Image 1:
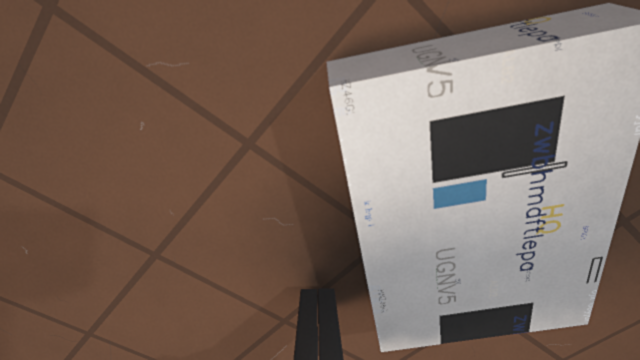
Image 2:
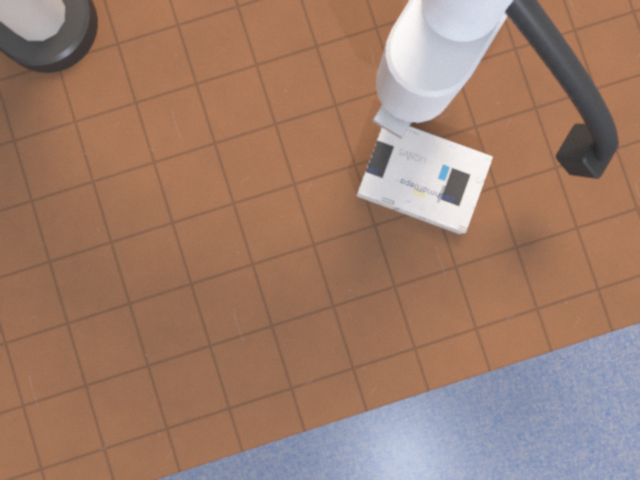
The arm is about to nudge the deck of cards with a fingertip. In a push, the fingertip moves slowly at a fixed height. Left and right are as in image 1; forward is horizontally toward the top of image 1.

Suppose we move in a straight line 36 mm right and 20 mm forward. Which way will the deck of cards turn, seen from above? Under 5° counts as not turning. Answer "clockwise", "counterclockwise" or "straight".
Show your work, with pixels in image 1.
The push goes from (317, 306) to (424, 266).
In image 1, it goes mostly right.
The center of mass is at (473, 209). Projected to the push's height, it's at (470, 204).
The push's line passes below the center of mass.
Pushing right, below the center of mass, turns it counterclockwise.
Answer: counterclockwise

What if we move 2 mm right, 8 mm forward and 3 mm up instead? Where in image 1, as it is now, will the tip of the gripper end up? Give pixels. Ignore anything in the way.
(323, 298)

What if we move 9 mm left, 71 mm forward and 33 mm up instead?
(269, 202)

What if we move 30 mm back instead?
(317, 355)
